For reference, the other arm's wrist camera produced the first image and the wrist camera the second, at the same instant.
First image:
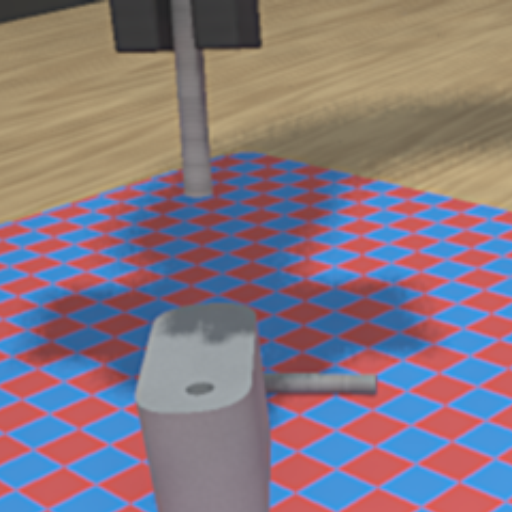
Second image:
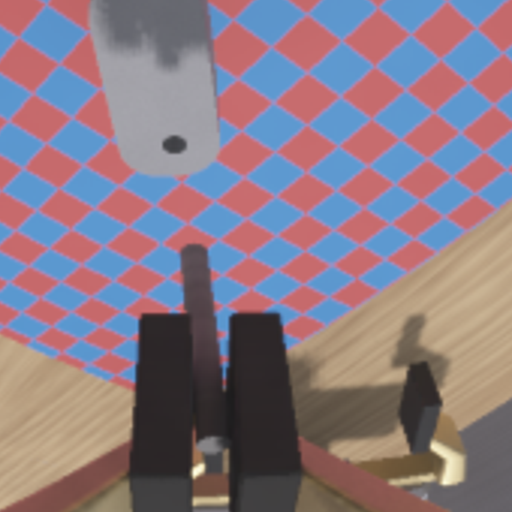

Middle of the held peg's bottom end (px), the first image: [198, 193]
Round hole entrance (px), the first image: [199, 388]
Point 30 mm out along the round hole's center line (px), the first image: [176, 242]
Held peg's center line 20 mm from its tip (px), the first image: [190, 78]
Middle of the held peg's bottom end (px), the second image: [193, 252]
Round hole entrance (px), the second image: [174, 145]
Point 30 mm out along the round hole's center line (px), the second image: [173, 248]
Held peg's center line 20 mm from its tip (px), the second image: [202, 340]
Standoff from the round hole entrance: 36.8 mm
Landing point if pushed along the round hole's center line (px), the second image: [192, 121]
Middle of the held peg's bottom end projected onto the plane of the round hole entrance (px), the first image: [224, 373]
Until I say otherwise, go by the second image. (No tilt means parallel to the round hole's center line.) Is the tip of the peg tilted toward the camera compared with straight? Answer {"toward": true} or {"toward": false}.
{"toward": false}
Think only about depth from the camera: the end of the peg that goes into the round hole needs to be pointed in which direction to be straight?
Toward the camera
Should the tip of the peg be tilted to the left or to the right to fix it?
The tip should be tilted to the right.
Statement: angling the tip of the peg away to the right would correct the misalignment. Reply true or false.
true
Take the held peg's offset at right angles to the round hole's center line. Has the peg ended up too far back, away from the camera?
No
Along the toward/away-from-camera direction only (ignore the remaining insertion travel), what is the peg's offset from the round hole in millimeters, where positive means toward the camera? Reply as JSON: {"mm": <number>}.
{"mm": 6.8}
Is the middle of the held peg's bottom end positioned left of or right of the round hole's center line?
Right
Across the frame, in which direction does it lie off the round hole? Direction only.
right
